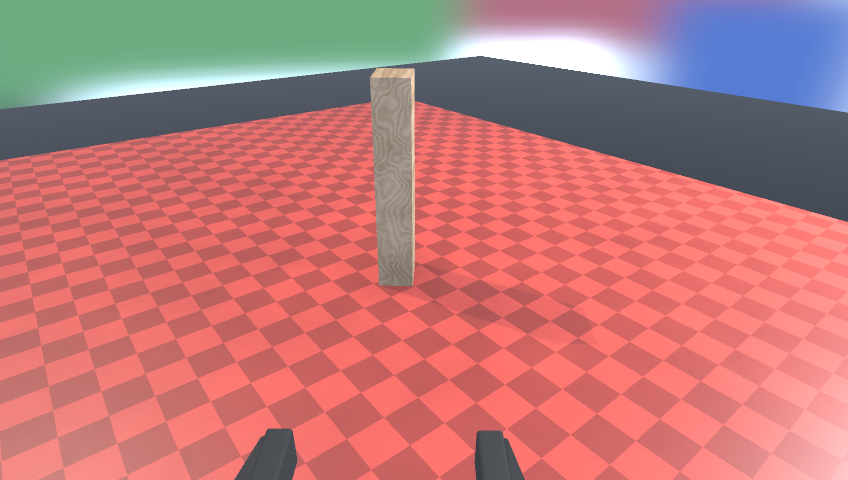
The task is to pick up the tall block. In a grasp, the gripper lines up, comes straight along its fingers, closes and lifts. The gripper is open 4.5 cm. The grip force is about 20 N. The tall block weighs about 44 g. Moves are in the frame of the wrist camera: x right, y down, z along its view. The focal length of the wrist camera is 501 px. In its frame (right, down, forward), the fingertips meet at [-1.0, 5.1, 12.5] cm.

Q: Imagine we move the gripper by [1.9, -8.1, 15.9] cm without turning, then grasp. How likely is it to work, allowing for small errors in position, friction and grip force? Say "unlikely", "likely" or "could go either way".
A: unlikely

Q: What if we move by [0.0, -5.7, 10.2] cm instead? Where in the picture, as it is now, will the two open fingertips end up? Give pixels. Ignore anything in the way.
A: [353, 227] and [452, 228]

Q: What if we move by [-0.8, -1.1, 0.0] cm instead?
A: [262, 401] and [442, 402]

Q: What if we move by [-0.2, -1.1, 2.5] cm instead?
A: [308, 374] and [458, 376]

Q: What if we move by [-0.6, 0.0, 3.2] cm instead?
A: [302, 403] and [446, 404]

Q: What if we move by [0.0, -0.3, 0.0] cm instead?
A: [295, 434] and [475, 436]

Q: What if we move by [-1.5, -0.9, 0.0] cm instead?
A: [236, 409] and [416, 411]

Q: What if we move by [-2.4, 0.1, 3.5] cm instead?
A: [247, 403] and [388, 405]

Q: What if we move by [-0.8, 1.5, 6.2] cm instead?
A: [315, 416] and [436, 417]
